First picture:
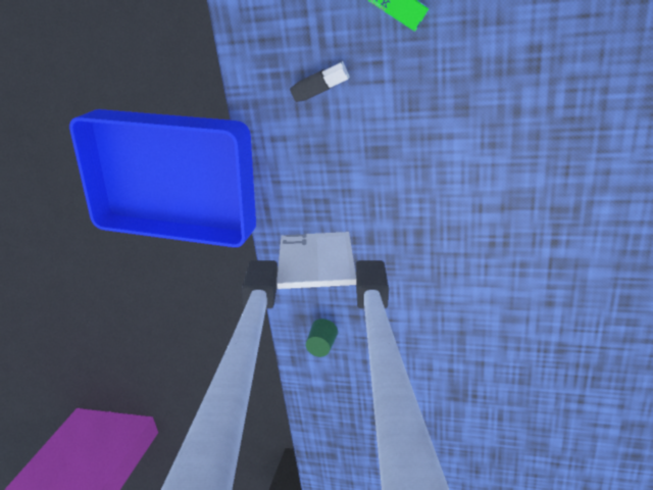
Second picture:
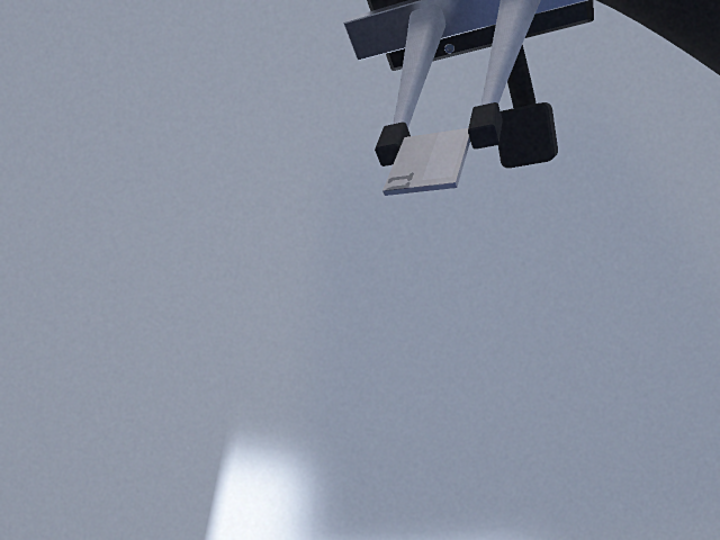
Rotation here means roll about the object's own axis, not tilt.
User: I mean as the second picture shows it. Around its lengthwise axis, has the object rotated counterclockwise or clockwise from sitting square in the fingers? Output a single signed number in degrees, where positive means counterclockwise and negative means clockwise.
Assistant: -2

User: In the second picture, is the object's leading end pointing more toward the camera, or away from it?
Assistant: Toward
